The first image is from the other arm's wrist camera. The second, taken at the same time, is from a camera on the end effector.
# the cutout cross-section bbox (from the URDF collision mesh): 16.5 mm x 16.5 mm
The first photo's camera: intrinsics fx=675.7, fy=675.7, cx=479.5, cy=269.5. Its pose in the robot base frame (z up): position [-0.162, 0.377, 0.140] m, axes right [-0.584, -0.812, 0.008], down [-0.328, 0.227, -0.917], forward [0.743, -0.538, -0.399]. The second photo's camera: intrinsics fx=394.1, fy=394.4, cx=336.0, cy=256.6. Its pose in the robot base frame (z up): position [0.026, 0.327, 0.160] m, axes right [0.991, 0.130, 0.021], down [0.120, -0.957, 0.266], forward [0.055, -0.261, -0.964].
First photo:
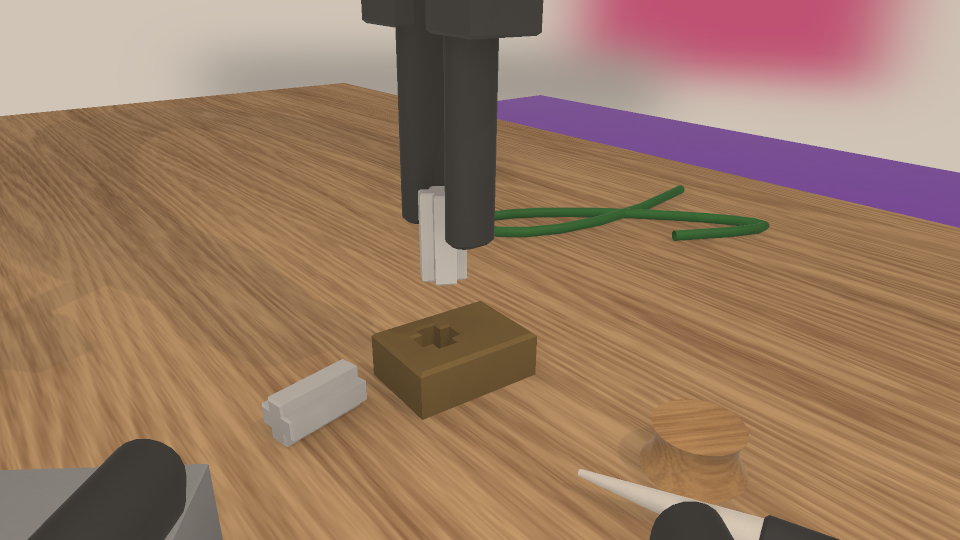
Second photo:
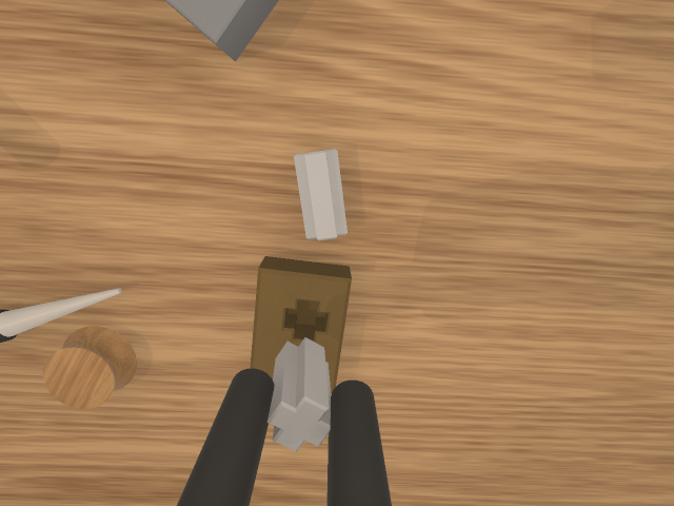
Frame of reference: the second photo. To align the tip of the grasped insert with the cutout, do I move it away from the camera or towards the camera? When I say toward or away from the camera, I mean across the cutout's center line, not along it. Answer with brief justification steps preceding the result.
The second photo: tip at (302, 359), cutout at (305, 321)
The first photo: tip at (443, 277), cutout at (436, 334)
Let g be the gap along the axis, d the offset away from the second photo's camera, and s the offset to the right in the second photo
s ≈ 0.4 mm
In the second photo it looks 12.6 mm out along the axis: 0.42 g + 0.91 d = 12.6
In the first photo it looks 20.4 mm out along the axis: 0.87 g + 0.25 d + 0.41 s = 20.4
Solving: g = 22.2 mm, d = 3.6 mm
So: towards

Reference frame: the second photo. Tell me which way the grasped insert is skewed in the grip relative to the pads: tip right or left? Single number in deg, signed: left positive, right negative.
+4

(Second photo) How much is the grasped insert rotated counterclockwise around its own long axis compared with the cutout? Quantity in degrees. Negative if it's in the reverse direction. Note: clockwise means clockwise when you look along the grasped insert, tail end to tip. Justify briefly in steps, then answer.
Across its tip, its midline runs from (283, 349) to (320, 368)
Matched to the cutout, that would run from (280, 357) to (323, 361)
So it's rolled about 26° clockwise
So: -26

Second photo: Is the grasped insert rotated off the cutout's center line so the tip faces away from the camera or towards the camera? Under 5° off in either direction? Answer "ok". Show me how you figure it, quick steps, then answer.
If it were straight, the grasped insert would be seen about 30° from end-on
It's seen about 32° from end-on
Its tail end leans 32 - 30 = 2° away from the camera, so its tip points towards the camera
So: ok

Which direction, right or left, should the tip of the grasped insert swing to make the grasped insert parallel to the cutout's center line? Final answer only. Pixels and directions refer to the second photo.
right

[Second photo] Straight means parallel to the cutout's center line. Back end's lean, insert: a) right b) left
a

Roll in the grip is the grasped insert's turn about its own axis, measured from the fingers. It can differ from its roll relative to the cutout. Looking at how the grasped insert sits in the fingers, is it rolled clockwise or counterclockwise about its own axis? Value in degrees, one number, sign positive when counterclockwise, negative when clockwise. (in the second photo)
-26
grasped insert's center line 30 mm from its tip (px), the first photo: (442, 196)
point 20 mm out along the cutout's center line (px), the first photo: (435, 285)
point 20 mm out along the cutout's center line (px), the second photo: (302, 346)
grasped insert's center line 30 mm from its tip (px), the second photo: (300, 420)
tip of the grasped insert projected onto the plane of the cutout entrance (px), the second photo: (305, 330)
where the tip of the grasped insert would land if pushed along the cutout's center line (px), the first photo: (444, 331)

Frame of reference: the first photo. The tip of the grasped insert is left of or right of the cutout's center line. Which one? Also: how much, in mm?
right, 2.9 mm
